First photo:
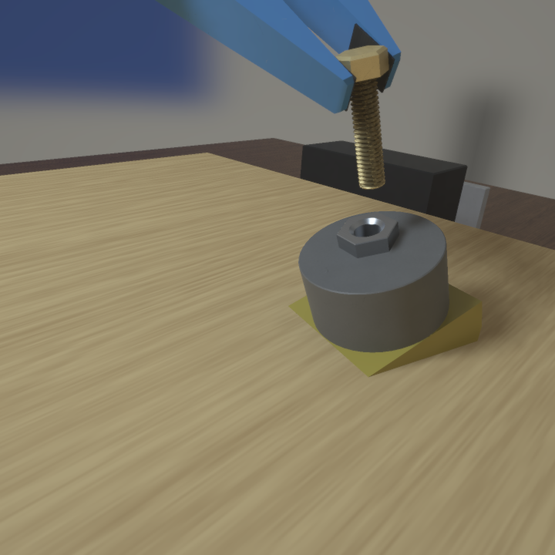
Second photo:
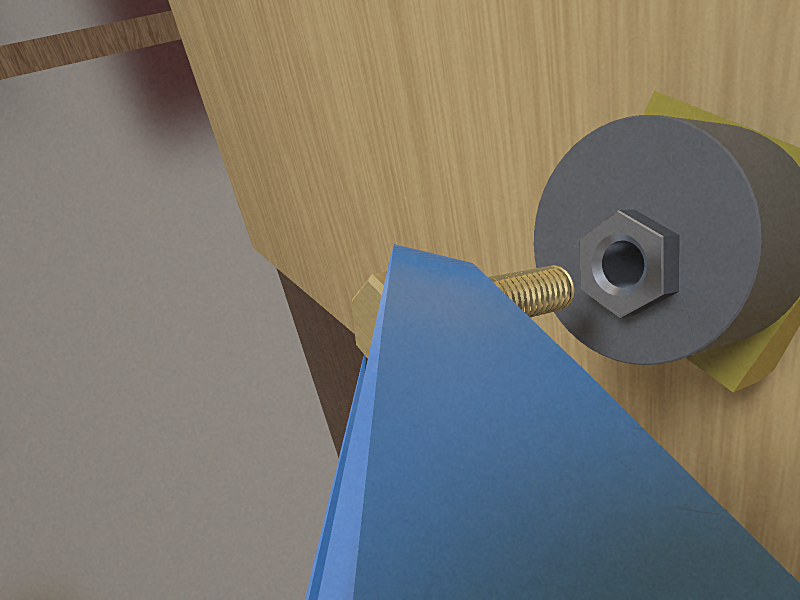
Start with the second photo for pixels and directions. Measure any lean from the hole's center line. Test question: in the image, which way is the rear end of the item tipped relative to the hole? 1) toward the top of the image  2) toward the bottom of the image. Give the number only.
2
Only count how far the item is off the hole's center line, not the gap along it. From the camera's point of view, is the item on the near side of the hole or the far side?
The far side.
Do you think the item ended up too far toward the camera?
No
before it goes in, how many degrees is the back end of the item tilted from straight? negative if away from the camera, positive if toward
-2°
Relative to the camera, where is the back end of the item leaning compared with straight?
Away from the camera
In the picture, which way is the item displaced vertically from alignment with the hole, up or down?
Down
